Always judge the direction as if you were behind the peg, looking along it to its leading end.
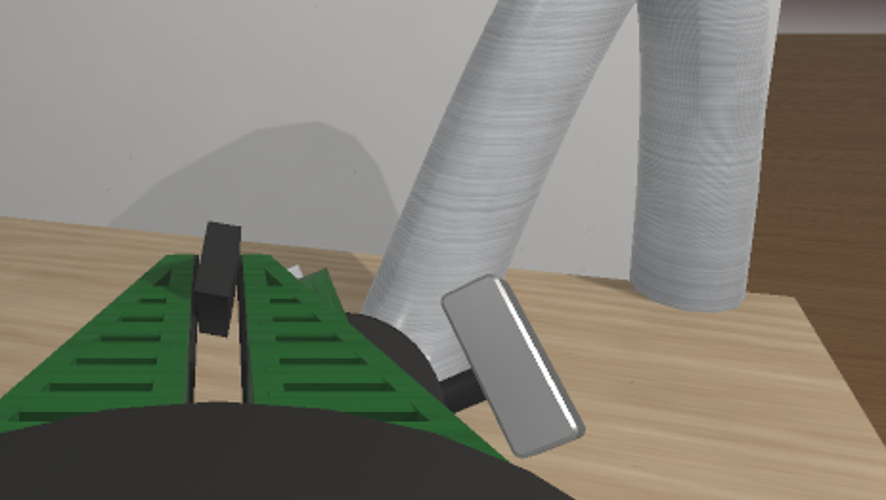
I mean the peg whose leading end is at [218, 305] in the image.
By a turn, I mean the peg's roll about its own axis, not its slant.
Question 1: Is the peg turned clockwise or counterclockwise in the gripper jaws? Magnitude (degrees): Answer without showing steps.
10° clockwise

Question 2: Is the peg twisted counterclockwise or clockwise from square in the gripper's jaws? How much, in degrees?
10° clockwise
